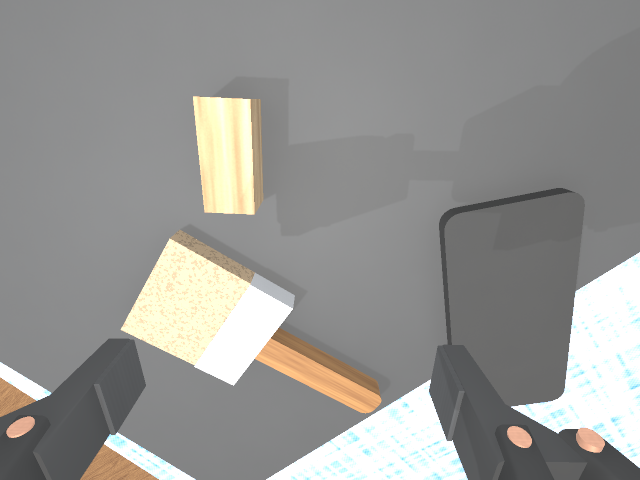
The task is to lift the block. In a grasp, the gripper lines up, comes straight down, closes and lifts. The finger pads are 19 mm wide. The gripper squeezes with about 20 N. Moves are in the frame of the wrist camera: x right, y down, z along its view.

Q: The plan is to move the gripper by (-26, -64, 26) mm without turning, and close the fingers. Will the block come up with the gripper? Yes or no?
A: No

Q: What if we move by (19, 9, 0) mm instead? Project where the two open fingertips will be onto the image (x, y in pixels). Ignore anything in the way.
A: (200, 392) and (492, 397)

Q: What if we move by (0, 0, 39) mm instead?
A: (190, 329) and (401, 333)

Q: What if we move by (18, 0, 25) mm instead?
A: (222, 339) and (457, 344)

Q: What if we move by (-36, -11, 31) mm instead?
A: (94, 308) and (318, 312)

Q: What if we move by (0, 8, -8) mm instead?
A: (126, 400) and (441, 406)

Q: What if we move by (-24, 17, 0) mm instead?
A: (65, 415) and (356, 421)

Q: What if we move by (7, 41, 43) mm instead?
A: (208, 417) and (414, 421)

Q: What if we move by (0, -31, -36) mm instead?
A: (46, 277) and (492, 285)
